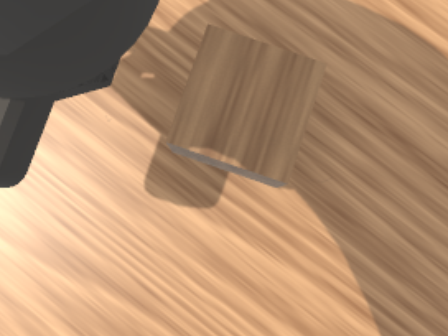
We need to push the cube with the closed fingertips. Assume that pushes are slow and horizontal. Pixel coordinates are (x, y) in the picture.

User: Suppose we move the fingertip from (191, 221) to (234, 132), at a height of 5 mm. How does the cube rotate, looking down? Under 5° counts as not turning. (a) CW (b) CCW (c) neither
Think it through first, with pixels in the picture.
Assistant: In the picture, it goes mostly up.
The center of mass is at (244, 111). Projected to the push's height, it's at (242, 117).
The push's line passes through the center of mass.
Pushing up, through the center of mass, slides it with almost no turn.
Answer: c
